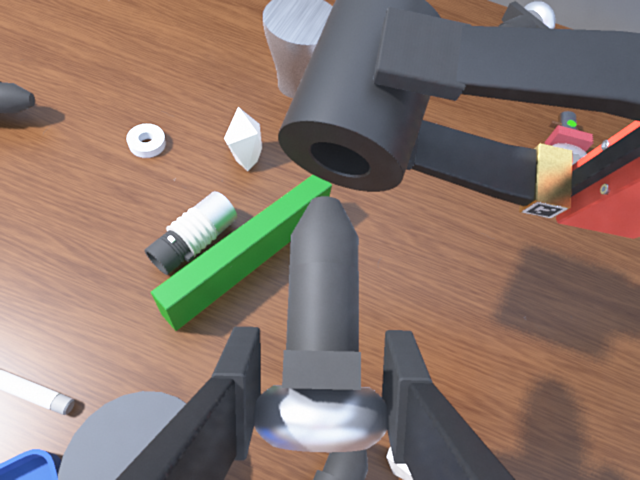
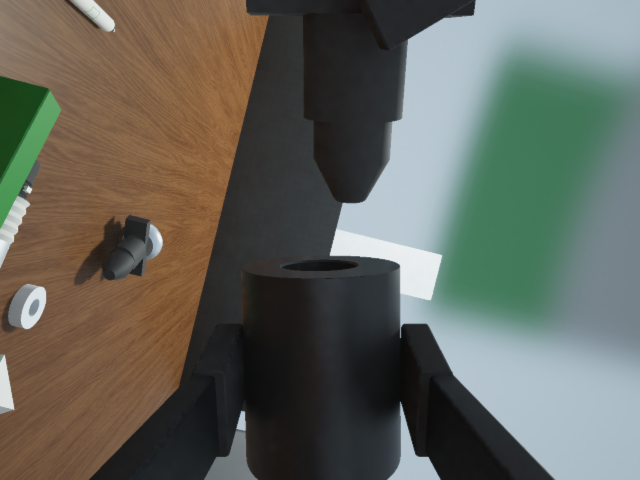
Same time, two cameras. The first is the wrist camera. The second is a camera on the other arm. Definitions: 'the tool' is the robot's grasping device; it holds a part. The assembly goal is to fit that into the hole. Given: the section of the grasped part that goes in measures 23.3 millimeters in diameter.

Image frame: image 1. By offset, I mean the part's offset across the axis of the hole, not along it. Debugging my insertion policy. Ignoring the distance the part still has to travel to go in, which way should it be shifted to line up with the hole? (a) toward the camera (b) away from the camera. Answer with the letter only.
b

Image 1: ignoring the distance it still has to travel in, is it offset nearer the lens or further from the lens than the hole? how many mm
nearer the lens, 10.0 mm
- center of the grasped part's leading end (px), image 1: (325, 201)
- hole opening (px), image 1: (339, 160)
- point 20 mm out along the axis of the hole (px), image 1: (321, 206)
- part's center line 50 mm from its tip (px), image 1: (322, 348)
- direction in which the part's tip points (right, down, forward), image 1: [0.02, -0.96, 0.29]
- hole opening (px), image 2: (319, 264)
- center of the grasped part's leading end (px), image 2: (350, 198)
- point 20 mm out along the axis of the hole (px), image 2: (318, 202)
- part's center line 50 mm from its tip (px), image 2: (356, 24)
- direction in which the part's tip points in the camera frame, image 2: [-0.01, 0.92, 0.39]
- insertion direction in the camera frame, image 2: [0.01, 1.00, 0.08]
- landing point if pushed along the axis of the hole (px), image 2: (350, 265)
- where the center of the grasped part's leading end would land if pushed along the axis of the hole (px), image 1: (345, 150)
